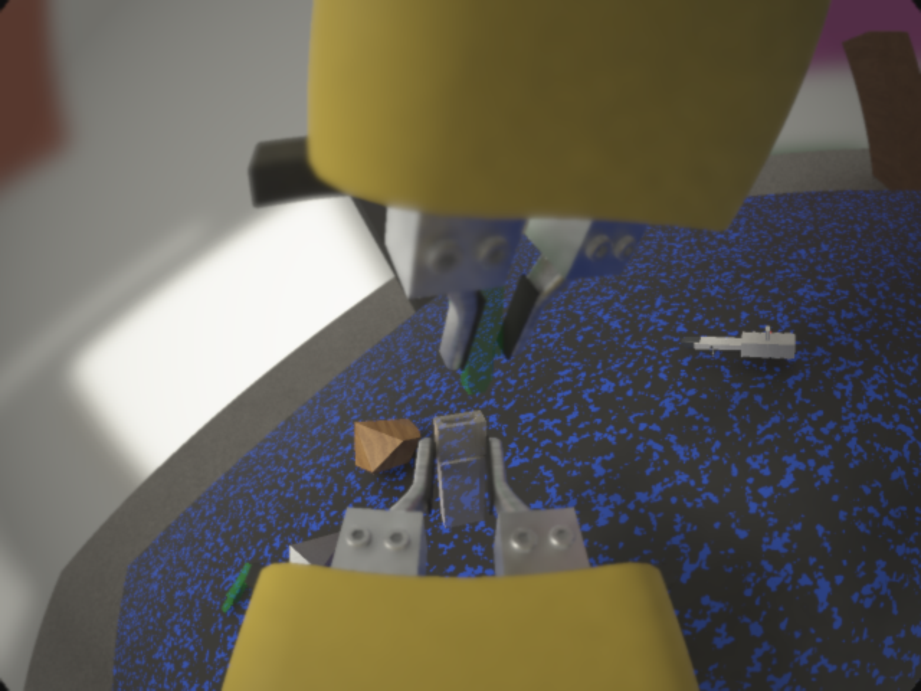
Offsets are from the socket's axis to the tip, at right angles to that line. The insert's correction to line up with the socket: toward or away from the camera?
Toward

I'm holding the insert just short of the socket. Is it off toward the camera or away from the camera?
It's off away from the camera.

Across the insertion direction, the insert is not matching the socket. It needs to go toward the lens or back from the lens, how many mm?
Toward the lens, 1.5 mm.

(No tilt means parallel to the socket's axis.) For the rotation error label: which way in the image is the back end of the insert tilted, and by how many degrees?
Right, 2°

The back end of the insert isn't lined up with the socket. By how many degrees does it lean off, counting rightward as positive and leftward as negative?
+2°

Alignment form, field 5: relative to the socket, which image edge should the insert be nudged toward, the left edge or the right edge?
Left edge

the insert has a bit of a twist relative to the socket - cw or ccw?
ccw

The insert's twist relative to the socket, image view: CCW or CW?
CCW

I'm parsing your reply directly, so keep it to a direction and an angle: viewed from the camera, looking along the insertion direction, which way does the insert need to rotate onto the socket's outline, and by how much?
clockwise 8°
